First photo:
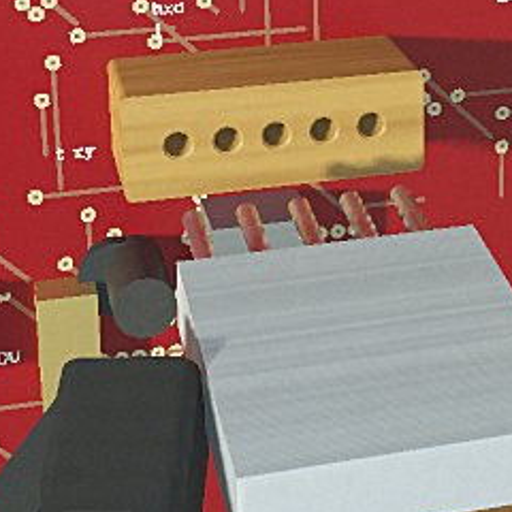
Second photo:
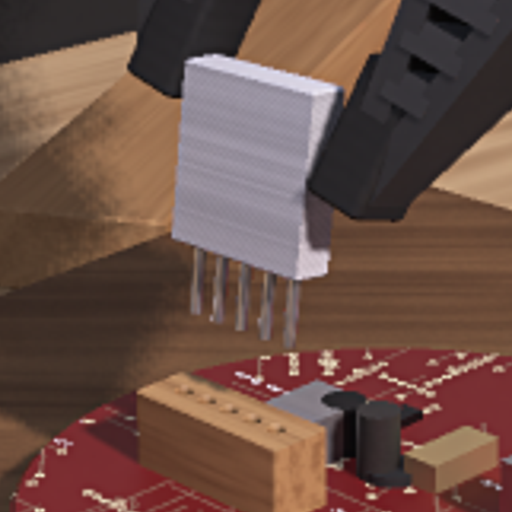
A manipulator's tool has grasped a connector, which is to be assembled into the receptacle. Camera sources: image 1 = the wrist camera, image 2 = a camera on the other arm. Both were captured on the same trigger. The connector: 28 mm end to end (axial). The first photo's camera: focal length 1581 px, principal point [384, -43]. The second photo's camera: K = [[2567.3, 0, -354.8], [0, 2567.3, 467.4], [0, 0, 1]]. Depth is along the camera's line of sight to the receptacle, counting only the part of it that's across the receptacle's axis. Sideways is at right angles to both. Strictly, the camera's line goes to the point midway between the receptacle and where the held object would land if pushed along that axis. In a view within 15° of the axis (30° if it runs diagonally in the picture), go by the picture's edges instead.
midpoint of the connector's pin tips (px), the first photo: [298, 206]
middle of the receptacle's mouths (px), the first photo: [276, 135]
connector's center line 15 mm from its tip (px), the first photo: [355, 337]
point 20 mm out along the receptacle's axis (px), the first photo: [342, 251]
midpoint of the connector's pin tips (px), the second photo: [241, 329]
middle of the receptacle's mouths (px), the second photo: [229, 409]
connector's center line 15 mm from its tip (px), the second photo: [253, 194]
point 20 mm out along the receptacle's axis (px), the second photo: [226, 239]
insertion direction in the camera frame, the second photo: [0.11, 0.89, 0.44]
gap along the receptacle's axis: 9 mm
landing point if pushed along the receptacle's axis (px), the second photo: [242, 406]
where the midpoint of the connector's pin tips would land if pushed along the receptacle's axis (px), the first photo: [271, 155]
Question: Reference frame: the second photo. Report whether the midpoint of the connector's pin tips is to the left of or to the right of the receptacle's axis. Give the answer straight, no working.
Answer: right
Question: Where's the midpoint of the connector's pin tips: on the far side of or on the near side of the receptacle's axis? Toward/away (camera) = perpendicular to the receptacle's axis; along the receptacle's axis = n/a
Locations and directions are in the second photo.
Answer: far side
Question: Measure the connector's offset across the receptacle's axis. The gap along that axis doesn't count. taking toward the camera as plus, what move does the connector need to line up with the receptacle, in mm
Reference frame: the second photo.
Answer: +1 mm
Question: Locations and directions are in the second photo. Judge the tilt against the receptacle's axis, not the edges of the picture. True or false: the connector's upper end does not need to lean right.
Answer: true
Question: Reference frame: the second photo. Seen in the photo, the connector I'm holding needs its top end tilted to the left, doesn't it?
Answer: Yes
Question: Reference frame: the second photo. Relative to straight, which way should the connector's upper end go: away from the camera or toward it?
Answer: Its upper end should go toward the camera.
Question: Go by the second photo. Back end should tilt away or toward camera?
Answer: toward
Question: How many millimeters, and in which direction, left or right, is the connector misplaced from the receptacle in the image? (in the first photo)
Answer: 1 mm, left
